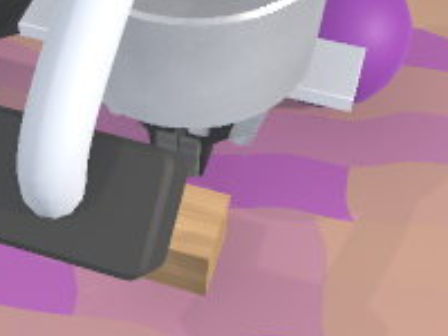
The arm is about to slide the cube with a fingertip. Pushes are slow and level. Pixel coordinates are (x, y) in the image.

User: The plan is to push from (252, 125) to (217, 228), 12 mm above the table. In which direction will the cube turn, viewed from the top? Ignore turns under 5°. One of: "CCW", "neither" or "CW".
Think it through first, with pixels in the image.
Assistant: In the image, it goes mostly down.
The center of mass is at (181, 236).
The push's line passes right of the center of mass.
Pushing down, right of the center of mass, turns it clockwise.
Answer: CW
